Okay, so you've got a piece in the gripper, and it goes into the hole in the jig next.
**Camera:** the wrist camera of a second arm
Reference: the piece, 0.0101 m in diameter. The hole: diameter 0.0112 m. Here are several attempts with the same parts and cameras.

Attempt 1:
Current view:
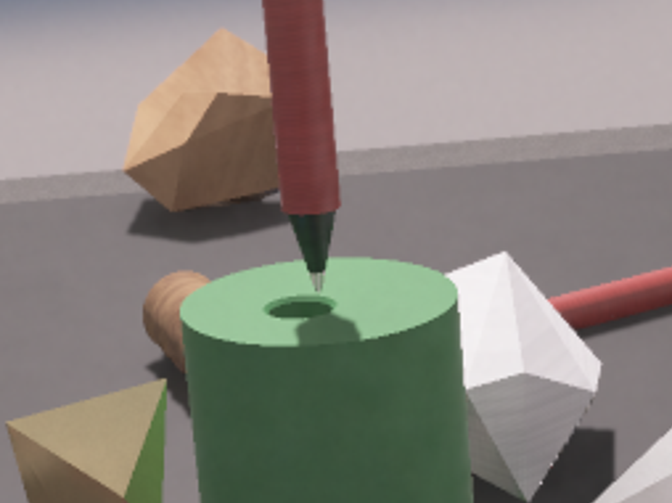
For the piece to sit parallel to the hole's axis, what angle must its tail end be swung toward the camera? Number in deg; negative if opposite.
0

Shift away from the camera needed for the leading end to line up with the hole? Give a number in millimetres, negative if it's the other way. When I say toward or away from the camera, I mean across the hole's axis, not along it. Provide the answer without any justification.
0.1

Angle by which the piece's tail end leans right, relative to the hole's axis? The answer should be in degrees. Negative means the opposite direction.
0

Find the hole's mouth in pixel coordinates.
(300, 306)

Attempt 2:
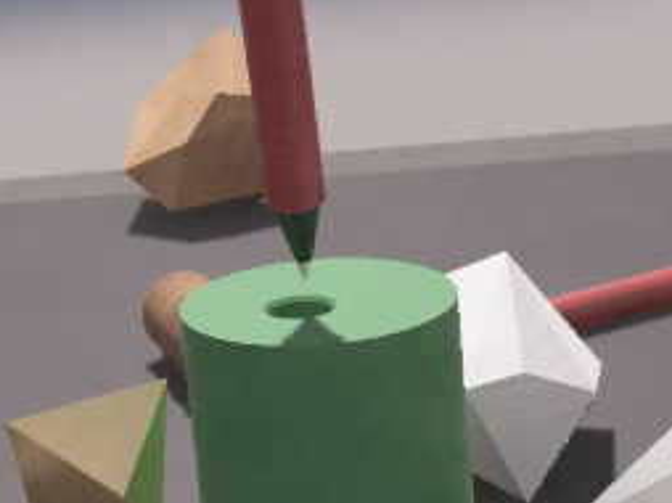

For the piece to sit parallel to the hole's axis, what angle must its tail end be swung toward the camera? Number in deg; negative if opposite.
-12

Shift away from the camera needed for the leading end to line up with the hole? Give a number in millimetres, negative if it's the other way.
1.5

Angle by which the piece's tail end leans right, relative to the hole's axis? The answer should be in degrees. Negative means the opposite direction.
-2

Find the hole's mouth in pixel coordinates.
(300, 306)

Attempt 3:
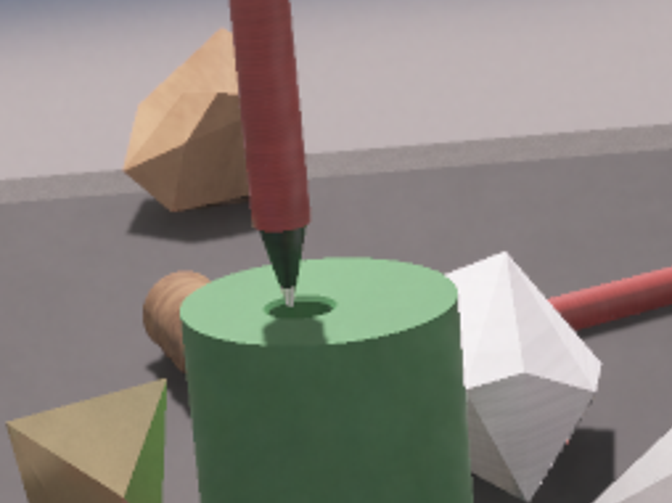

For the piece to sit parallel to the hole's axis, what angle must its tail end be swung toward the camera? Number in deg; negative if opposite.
-1

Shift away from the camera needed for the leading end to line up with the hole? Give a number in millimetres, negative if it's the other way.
-0.3

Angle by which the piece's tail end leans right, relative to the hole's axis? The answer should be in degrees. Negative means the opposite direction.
0

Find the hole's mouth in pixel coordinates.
(300, 306)

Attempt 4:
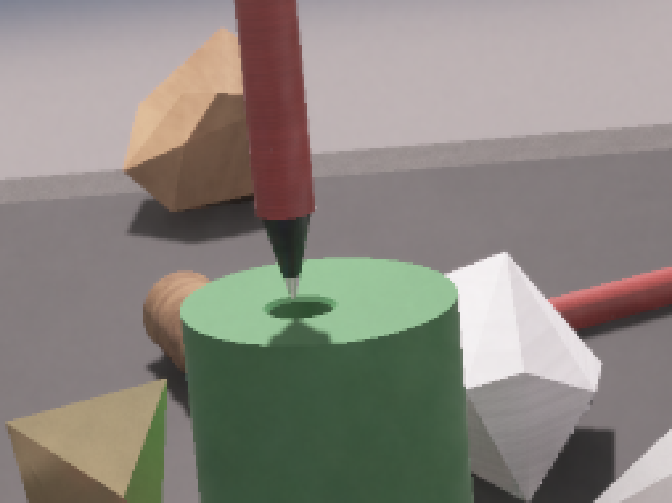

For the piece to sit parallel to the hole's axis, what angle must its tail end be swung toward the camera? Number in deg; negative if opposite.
0

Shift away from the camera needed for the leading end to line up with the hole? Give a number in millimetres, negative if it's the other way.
4.7

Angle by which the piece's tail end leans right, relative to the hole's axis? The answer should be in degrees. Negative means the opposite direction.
0

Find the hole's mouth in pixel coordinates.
(300, 306)

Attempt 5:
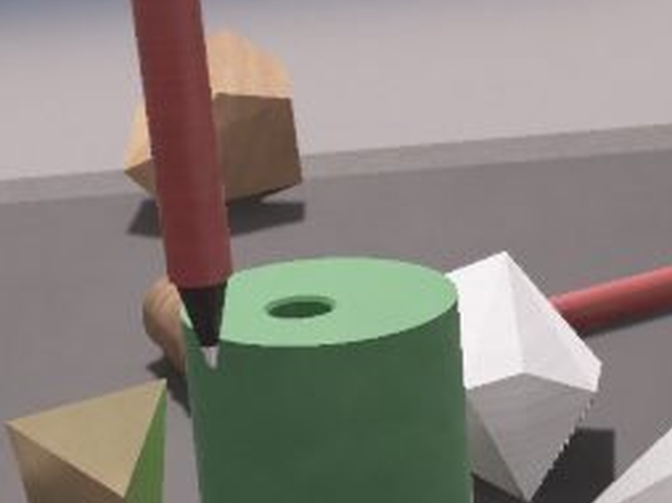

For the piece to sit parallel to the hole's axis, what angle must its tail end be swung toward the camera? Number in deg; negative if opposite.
-4

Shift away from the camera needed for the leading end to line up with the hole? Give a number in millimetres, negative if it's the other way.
27.6

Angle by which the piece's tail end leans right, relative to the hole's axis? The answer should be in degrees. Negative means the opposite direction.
-1

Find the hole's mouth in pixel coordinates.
(300, 306)

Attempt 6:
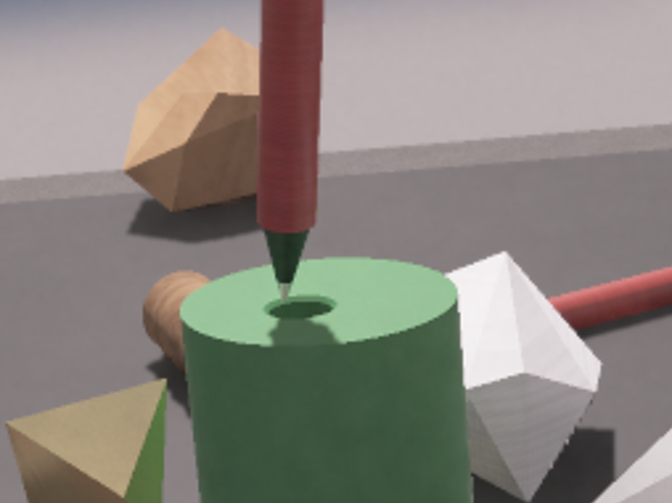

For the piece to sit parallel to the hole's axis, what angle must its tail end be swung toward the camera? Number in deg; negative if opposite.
-11

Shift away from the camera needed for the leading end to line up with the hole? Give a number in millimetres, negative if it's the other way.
-0.7

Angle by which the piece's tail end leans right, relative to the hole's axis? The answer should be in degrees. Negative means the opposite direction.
6

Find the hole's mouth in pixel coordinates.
(300, 306)

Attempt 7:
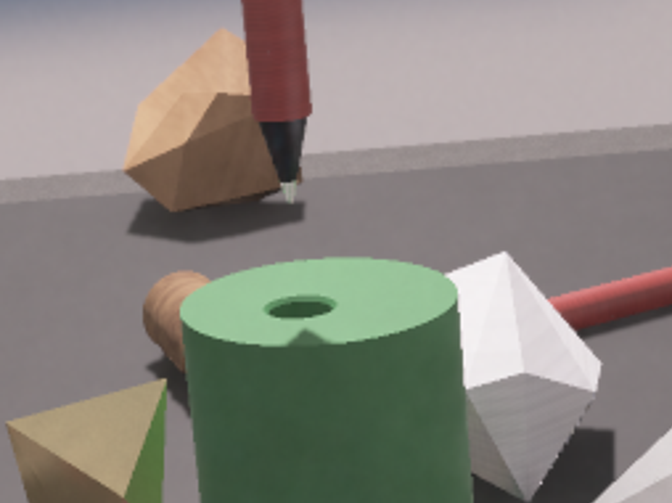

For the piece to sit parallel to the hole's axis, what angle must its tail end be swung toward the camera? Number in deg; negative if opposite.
0

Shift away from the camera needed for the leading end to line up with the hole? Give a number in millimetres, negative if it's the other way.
0.0

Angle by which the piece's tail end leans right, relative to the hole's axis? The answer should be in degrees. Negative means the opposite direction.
0

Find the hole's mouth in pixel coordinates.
(300, 306)

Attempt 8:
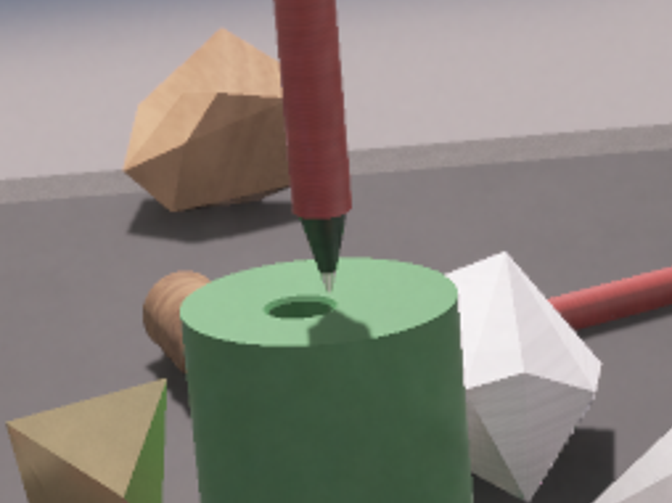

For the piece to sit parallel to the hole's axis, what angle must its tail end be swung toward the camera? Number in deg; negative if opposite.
-5

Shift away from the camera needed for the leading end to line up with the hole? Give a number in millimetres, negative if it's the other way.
0.5

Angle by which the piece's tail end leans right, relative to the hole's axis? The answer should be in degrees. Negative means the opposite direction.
0

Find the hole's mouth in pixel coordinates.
(300, 306)
